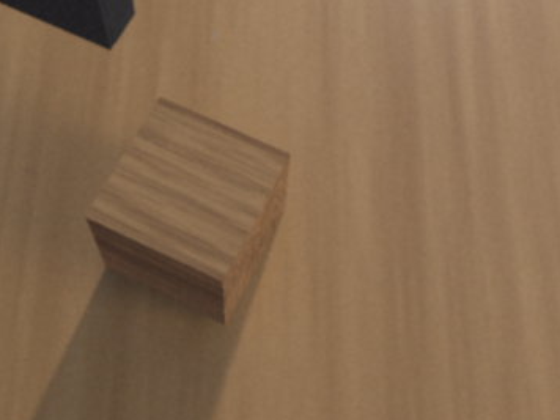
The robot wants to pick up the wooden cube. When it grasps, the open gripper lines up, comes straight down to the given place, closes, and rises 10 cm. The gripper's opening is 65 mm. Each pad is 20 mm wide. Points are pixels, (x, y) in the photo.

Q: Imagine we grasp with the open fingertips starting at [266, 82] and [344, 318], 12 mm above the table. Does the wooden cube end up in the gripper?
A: No
